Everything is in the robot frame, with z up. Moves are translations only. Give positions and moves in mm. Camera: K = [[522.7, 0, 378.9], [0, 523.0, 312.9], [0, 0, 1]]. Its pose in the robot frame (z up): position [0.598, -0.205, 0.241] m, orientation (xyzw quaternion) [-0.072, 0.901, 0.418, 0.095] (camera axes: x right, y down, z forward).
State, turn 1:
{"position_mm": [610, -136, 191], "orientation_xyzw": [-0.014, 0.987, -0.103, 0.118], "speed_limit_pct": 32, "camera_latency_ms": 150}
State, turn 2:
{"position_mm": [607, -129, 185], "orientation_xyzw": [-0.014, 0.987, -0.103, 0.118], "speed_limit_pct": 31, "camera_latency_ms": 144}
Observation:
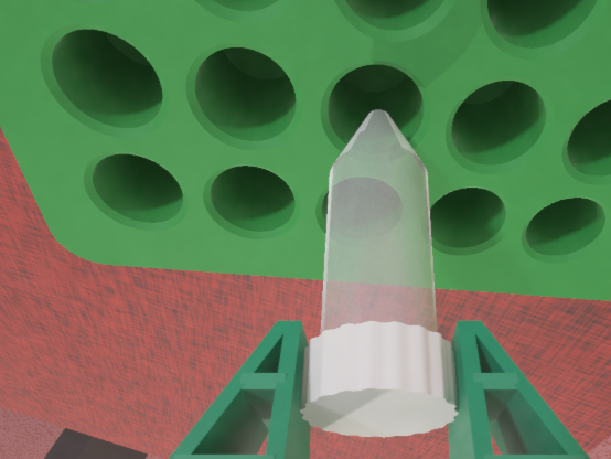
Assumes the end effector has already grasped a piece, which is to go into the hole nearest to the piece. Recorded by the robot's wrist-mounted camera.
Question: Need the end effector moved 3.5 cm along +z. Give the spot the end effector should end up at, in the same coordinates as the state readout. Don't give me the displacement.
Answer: [607, -129, 220]
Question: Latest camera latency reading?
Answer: 144 ms
